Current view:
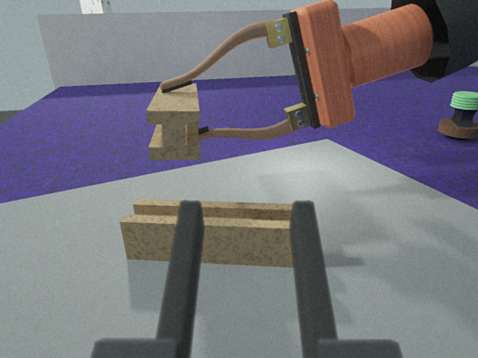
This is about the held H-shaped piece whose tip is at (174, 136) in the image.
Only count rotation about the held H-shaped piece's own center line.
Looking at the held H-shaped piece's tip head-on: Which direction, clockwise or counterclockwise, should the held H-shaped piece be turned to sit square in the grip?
counterclockwise
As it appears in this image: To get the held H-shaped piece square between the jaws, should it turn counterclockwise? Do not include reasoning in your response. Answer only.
yes
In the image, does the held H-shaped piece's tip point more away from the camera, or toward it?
toward
